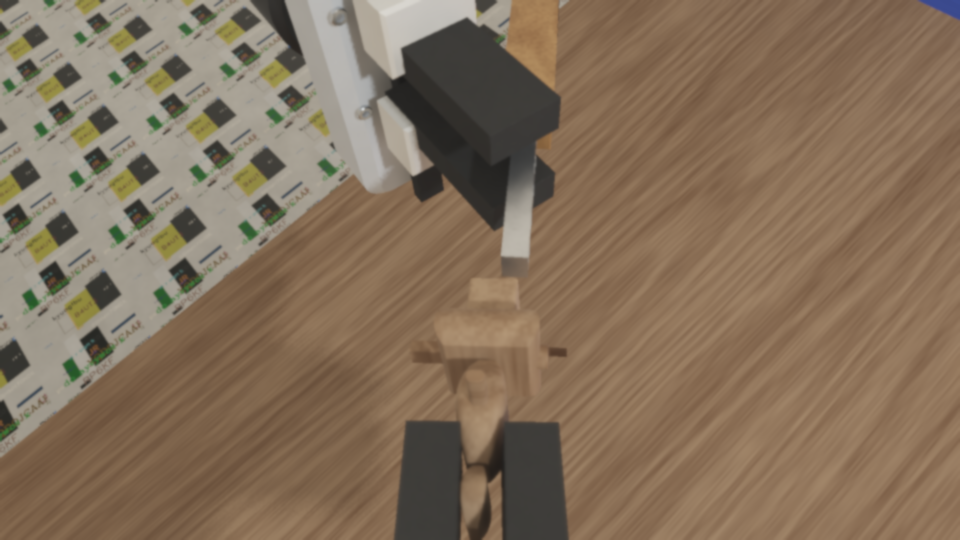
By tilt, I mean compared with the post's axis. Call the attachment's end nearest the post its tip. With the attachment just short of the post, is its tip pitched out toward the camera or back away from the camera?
Back away from the camera
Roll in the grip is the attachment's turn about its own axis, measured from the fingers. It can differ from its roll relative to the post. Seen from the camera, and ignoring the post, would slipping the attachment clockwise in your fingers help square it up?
Yes
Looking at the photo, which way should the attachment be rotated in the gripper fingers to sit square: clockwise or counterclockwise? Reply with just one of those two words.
clockwise
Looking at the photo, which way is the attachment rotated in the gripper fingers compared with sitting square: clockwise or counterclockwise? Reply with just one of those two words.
counterclockwise
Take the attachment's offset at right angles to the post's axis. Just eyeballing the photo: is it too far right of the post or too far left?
It's too far left.
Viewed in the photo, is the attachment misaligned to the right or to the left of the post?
Left
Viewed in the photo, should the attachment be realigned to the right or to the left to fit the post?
Right
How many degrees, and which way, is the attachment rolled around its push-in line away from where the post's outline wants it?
3.0° counterclockwise.
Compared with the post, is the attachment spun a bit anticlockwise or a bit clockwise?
anticlockwise
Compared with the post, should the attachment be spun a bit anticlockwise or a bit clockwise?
clockwise
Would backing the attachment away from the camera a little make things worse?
Yes
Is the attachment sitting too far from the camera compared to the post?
Yes
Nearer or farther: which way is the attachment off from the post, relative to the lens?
Farther
